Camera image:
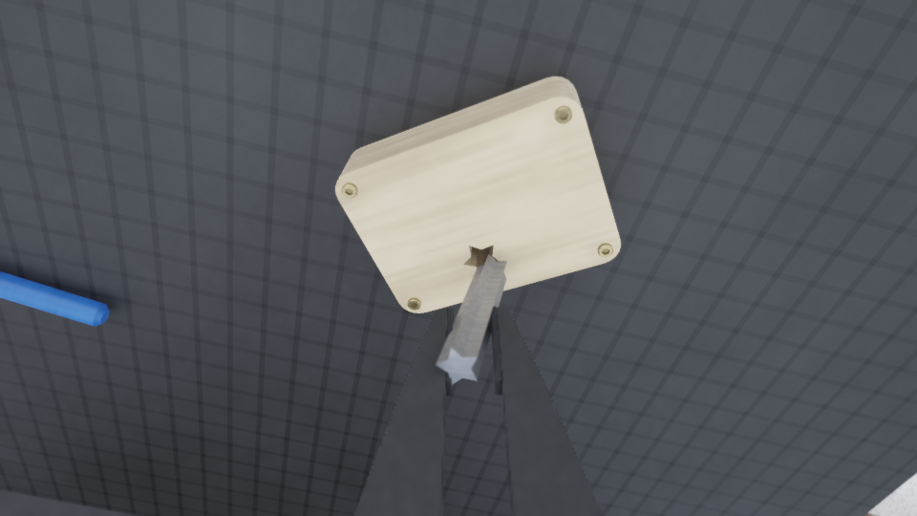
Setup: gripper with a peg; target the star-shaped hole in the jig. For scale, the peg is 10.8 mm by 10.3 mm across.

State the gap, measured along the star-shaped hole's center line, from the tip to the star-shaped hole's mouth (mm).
1.5
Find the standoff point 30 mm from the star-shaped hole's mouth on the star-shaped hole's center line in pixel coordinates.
[478, 316]
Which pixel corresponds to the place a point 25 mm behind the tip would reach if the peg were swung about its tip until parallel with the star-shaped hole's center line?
[492, 316]
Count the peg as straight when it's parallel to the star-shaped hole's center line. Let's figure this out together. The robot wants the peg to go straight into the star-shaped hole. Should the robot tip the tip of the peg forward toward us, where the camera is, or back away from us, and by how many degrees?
Forward toward us, 12 degrees.
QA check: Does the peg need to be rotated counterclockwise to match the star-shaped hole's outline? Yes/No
Yes
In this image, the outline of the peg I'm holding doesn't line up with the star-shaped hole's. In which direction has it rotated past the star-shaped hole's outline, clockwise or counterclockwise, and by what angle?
Clockwise, 20°.
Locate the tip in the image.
[493, 268]
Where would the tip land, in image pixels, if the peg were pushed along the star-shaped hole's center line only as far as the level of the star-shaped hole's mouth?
[493, 266]
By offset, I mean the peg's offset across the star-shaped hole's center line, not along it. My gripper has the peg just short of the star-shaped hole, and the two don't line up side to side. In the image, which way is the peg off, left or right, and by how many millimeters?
Right, 4.1 mm
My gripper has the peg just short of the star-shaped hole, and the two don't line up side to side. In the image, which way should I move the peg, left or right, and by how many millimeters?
Left, 4.1 mm
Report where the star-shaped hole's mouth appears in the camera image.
[481, 259]
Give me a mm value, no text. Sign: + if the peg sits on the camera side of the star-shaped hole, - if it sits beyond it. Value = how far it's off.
-2.8
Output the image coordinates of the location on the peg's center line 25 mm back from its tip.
[481, 301]
